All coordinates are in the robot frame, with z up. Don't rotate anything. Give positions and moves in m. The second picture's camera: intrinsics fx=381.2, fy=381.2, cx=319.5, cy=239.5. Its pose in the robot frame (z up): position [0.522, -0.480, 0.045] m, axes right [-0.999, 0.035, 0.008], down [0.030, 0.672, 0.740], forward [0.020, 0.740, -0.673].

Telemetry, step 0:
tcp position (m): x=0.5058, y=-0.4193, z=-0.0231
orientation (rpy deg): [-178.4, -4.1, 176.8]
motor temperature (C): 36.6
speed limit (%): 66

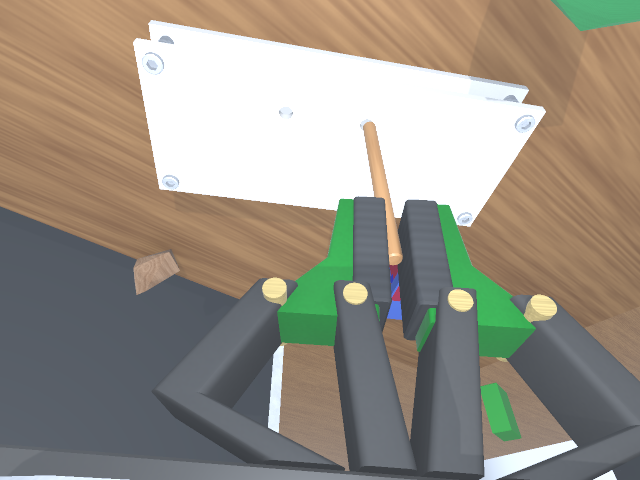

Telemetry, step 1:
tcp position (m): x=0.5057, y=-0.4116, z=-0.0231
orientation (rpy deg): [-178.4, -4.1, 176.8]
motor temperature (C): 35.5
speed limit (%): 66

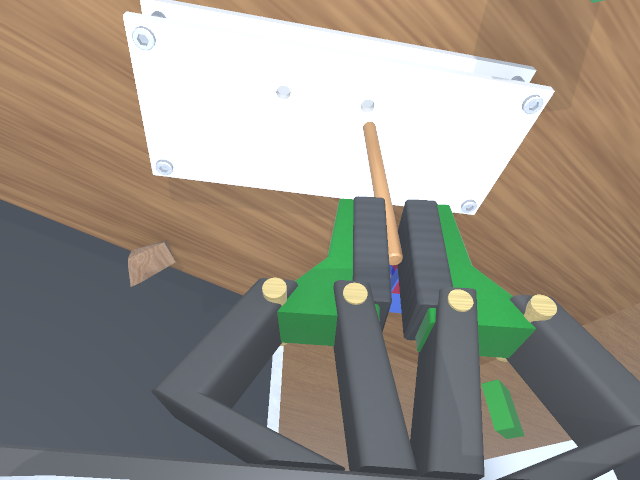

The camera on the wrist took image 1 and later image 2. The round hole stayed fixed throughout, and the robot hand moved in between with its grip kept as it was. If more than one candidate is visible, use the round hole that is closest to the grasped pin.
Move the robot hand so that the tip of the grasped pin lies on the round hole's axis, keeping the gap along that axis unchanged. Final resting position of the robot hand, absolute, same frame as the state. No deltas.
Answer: x=0.5051, y=-0.4123, z=-0.0231
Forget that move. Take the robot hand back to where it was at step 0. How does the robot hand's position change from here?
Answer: x=0.0001, y=-0.0077, z=0.0000
